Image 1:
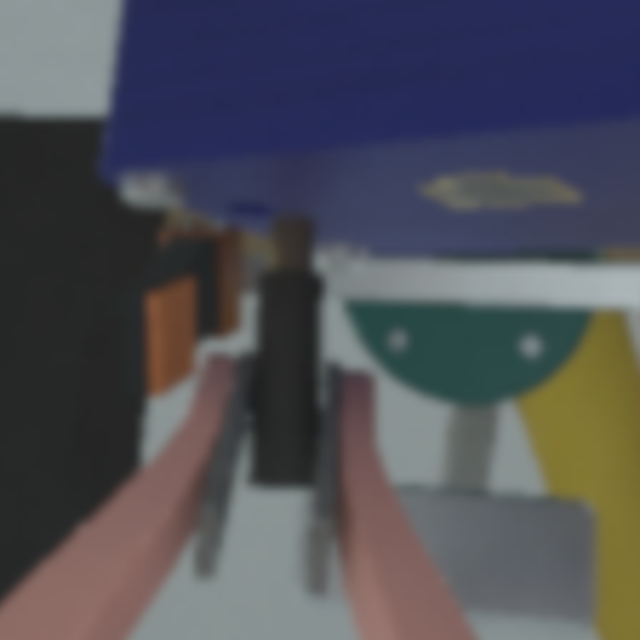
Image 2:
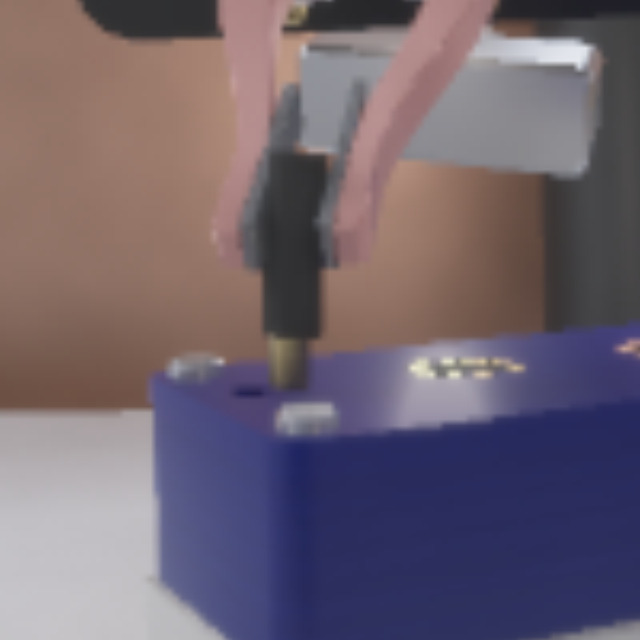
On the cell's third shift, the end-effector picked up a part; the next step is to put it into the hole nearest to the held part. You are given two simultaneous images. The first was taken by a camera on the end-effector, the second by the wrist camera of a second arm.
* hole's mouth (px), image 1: [250, 209]
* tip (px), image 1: [293, 221]
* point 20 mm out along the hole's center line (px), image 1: [232, 394]
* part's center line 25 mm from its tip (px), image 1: [283, 453]
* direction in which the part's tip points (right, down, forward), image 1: [0.06, -0.94, 0.33]
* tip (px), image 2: [289, 387]
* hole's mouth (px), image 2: [251, 391]
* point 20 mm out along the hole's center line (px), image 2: [247, 228]
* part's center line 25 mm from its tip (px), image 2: [297, 180]
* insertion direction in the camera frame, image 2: [0.01, 0.99, 0.16]
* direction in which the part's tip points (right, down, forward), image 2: [-0.05, 1.00, 0.09]
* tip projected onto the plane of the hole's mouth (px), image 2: [289, 393]
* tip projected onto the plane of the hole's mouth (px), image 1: [294, 214]

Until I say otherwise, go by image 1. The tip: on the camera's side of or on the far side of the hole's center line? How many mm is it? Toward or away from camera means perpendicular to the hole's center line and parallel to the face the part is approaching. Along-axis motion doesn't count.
Can't tell exactly from this view: somewhere between 5.0 mm to the camera's side and 5.0 mm to the far side. I'd look again from closer, or from another side.

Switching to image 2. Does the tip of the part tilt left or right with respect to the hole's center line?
left
